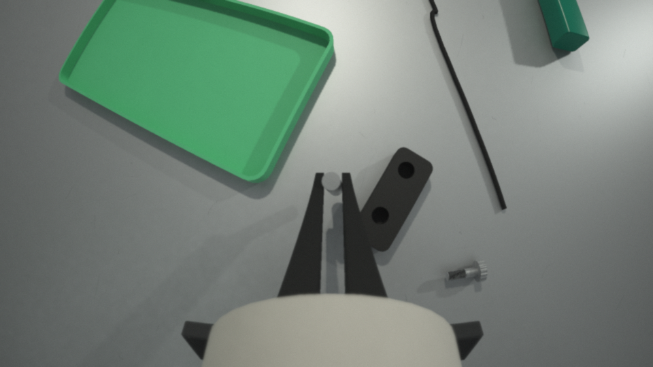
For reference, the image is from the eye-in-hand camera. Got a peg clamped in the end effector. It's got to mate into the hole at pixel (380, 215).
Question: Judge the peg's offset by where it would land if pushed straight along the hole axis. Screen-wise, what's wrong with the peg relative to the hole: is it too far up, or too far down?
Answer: It's too far up on the screen.

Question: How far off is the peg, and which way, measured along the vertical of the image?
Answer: 15.9 mm toward the top

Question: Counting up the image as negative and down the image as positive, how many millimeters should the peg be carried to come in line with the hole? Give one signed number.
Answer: +15.9 mm

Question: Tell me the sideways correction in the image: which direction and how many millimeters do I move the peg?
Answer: Right, 25.9 mm

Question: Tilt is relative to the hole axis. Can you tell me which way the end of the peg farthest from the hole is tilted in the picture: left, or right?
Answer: Left
